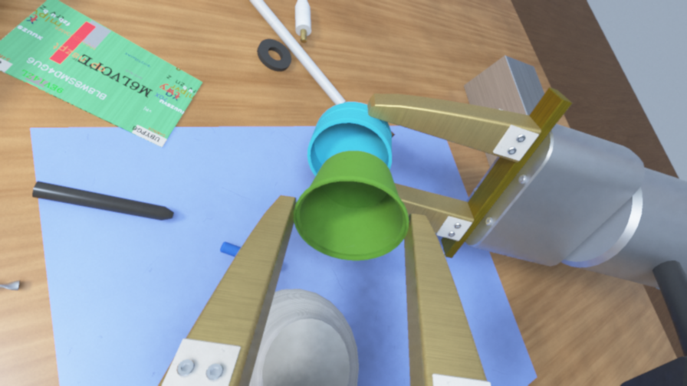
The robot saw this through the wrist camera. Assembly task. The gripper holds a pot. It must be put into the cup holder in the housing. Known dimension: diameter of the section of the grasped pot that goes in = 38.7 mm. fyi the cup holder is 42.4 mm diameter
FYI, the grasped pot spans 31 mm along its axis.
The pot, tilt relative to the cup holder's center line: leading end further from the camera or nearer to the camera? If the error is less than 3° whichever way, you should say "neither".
nearer
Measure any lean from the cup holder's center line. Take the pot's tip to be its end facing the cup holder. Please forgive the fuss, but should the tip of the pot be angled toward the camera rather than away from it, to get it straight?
No
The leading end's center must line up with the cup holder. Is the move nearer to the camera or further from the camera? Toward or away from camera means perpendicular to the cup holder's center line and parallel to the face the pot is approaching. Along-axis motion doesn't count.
nearer
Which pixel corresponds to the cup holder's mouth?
(349, 158)
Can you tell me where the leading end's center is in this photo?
(355, 181)
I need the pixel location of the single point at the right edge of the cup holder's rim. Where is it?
(387, 165)
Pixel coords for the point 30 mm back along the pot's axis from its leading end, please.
(350, 222)
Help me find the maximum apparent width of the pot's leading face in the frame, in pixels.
74 px
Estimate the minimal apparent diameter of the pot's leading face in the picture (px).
58 px
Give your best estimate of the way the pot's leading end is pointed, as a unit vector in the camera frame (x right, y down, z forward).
[0.09, -0.65, 0.75]
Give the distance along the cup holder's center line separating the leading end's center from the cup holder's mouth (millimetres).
12 mm
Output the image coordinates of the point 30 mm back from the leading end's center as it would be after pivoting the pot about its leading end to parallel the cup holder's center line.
(349, 218)
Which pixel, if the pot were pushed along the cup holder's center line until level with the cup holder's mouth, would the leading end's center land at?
(356, 169)
